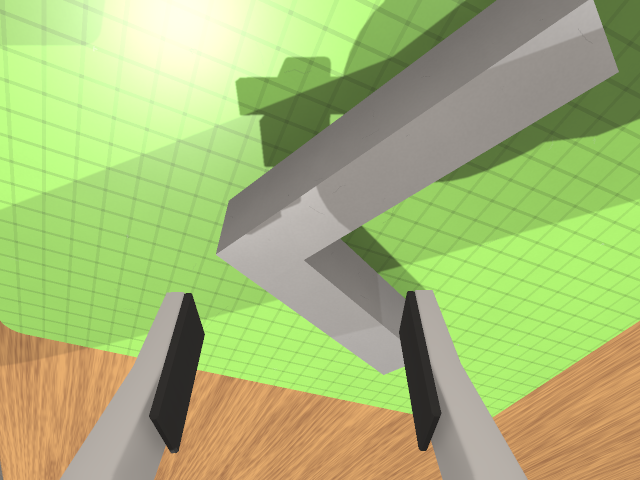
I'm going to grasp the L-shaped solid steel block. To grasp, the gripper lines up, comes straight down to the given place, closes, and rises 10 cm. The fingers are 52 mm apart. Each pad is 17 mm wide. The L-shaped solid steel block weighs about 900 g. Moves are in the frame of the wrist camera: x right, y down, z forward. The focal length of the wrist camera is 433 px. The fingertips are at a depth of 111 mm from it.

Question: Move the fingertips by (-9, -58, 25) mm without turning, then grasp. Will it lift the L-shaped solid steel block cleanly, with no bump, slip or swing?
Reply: No.

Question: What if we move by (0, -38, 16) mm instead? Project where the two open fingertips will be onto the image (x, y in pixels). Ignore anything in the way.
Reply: (213, 175) and (391, 174)

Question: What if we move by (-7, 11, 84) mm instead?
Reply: (235, 307) and (350, 306)

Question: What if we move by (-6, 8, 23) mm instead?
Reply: (201, 326) and (369, 325)
